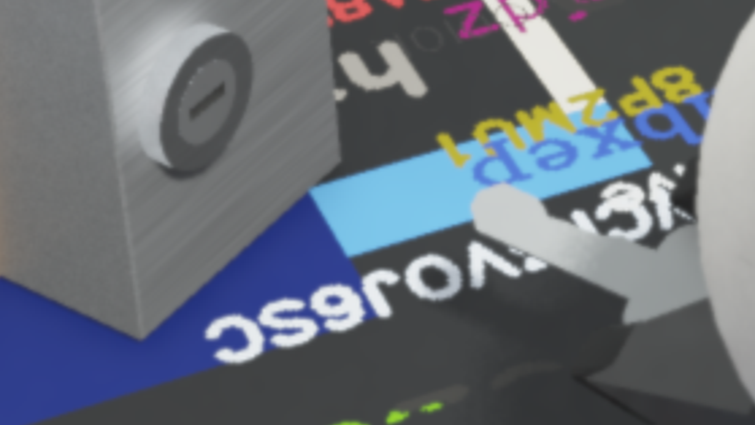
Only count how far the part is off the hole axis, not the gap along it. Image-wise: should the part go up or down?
Down
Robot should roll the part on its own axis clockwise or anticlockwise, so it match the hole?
clockwise
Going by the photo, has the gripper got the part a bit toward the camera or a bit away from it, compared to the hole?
A bit toward the camera, 9 mm.
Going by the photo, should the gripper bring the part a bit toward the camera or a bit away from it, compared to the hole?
A bit away from the camera, 9 mm.
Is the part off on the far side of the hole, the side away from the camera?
No
